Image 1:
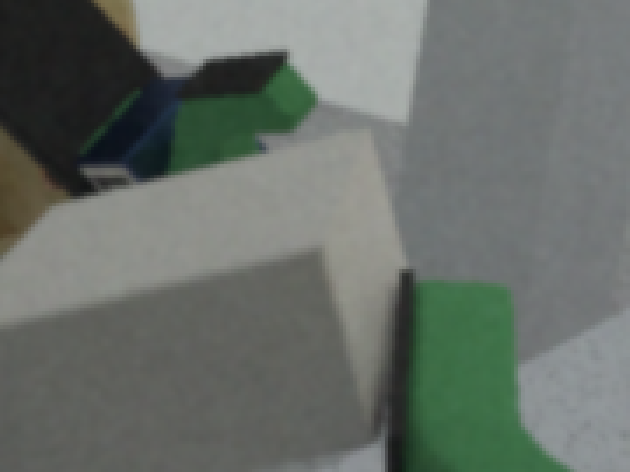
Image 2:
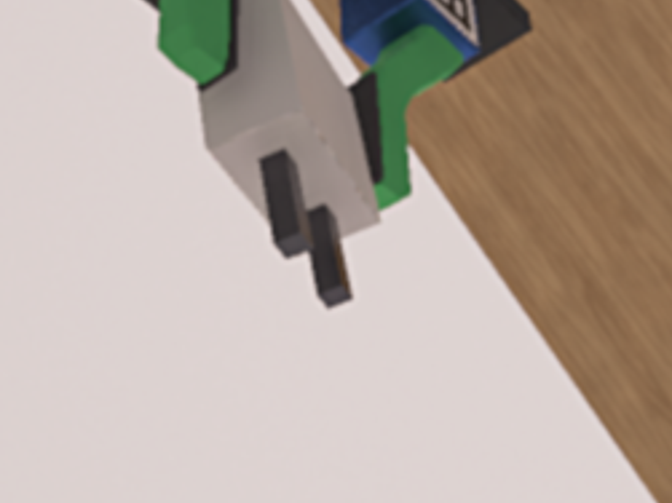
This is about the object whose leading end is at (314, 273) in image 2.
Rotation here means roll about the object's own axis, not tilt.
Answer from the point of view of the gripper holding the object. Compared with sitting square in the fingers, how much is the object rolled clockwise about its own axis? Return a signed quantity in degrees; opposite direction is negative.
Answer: -17
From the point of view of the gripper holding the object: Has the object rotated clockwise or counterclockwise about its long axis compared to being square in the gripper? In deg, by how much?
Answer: 17 degrees counterclockwise
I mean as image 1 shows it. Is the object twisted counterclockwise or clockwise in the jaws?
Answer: Counterclockwise
